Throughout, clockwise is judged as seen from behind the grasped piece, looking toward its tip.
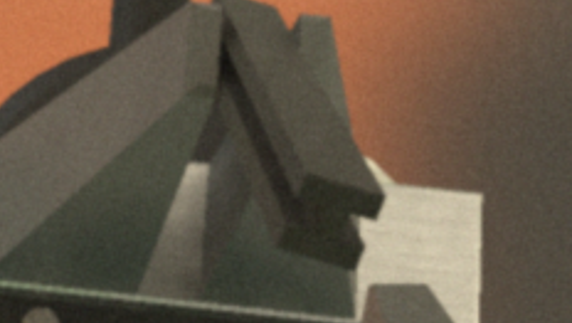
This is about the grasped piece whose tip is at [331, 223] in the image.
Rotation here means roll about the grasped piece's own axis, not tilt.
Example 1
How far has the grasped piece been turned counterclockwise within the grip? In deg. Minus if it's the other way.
12
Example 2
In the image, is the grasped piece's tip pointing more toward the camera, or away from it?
toward
